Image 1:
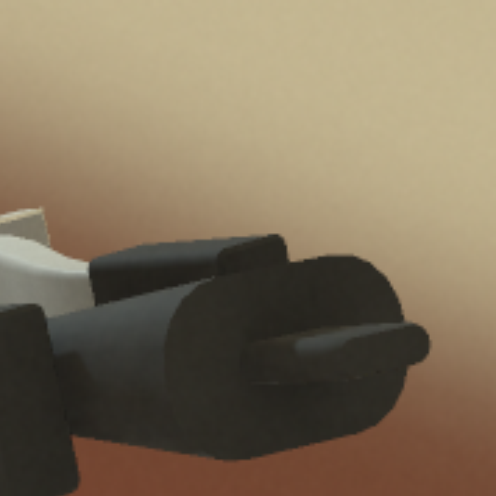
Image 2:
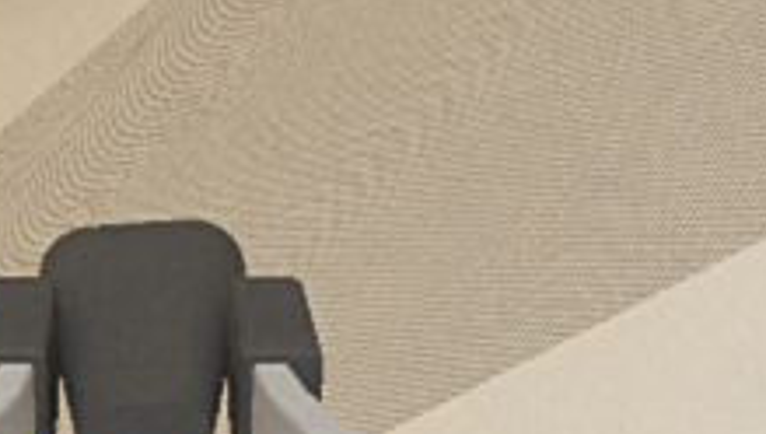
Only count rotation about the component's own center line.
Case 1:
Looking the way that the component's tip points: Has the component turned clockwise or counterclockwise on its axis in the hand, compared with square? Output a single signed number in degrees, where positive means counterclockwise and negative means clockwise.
+4.2
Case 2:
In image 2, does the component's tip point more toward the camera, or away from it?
away
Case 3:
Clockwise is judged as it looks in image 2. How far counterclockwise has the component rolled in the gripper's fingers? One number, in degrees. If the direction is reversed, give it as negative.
+4.2
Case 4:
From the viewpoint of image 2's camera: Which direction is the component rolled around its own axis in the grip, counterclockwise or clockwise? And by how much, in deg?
4.2 degrees counterclockwise
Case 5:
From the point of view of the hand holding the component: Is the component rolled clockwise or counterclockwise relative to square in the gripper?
counterclockwise
